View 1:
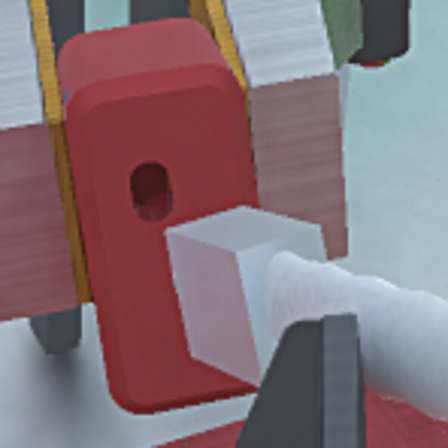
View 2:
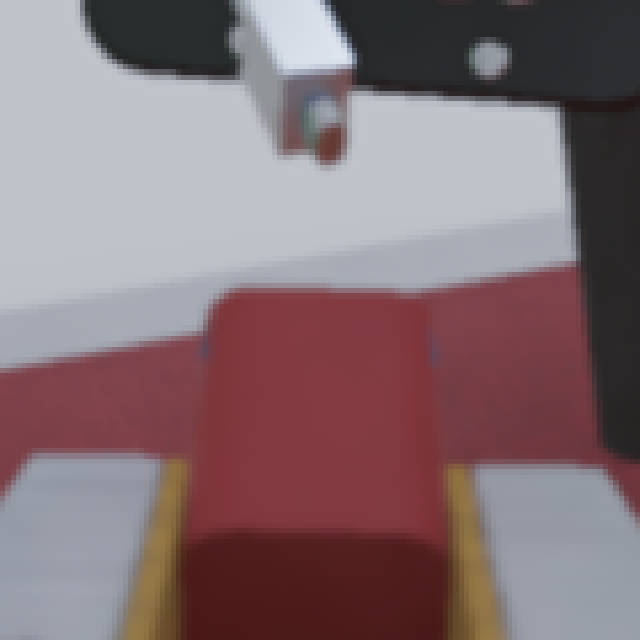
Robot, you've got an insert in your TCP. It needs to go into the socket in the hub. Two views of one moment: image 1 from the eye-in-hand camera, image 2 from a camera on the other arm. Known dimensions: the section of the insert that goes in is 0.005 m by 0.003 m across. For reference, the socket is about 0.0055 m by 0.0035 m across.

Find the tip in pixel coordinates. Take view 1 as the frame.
[190, 271]

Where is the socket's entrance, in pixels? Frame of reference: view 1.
[151, 191]

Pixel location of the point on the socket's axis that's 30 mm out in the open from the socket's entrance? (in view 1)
[185, 302]

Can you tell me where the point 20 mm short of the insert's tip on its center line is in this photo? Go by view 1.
[313, 314]

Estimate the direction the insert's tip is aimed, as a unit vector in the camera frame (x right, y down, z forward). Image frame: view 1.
[-0.48, 0.00, 0.88]

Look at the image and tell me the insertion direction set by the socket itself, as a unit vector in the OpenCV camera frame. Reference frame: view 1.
[-0.20, -0.16, 0.97]

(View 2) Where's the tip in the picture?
[332, 145]

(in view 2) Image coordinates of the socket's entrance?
[339, 392]

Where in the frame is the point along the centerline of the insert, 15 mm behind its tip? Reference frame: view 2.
[281, 44]

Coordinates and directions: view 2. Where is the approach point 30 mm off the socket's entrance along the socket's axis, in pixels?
[340, 161]

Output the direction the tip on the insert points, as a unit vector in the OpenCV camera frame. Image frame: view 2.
[0.28, 0.58, -0.77]

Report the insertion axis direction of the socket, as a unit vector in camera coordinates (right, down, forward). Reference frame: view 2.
[-0.03, 0.51, -0.86]

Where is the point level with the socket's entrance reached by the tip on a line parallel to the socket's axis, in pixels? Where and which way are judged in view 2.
[329, 369]

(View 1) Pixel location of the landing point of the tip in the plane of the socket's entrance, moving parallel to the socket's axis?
[156, 168]

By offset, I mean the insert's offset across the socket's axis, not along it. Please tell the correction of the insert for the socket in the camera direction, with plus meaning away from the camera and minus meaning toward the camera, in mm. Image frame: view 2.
+2 mm

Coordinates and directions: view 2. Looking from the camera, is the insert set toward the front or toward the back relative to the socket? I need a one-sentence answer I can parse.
It is set toward the front.

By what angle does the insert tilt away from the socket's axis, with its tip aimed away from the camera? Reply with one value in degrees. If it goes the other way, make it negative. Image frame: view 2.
6.5

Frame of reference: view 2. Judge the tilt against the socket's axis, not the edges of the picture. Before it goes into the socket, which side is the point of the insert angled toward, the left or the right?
It's angled toward the right.

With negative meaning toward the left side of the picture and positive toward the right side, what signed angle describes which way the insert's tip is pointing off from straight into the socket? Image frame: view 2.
+17.7°

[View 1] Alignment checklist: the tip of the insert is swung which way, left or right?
left
